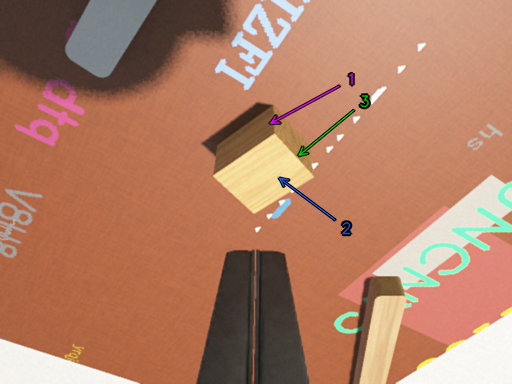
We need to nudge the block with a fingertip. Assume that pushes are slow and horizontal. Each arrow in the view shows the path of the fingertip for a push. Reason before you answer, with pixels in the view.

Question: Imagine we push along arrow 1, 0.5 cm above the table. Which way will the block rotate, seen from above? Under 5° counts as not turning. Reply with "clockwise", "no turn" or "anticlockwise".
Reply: Center of mass: [263, 160]
Path: [339, 86] to [270, 123]
Looking along the push, its line passes 1.2 cm right of the center of mass.
Pushing on the right turns it counterclockwise.
Answer: anticlockwise
